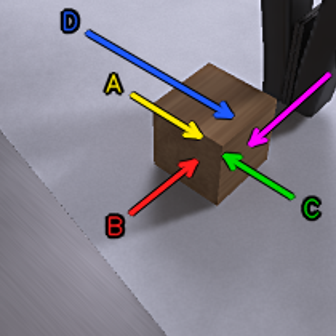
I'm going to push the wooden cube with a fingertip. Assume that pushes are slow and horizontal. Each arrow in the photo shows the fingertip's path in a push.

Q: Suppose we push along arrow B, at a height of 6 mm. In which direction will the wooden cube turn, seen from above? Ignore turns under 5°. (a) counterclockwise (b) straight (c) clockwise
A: b
